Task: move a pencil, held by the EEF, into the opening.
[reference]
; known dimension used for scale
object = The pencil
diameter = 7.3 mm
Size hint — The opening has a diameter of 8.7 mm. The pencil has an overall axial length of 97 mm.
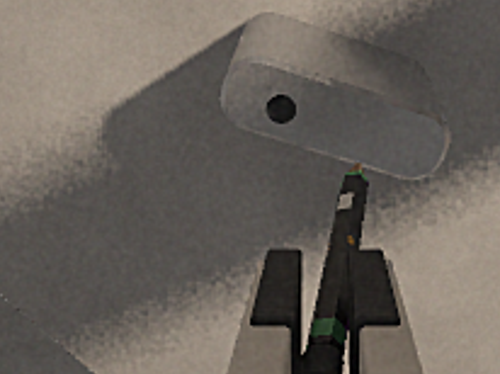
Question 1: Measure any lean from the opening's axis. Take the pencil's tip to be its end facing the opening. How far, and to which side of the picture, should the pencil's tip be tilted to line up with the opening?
6° to the left
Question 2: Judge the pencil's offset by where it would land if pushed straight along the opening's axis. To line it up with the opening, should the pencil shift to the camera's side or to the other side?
the camera's side
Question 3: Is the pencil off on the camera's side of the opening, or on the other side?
the other side
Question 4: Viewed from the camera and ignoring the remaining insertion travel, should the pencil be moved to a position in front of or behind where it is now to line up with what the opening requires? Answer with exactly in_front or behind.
in_front
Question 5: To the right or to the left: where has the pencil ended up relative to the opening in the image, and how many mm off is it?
To the right, 22 mm
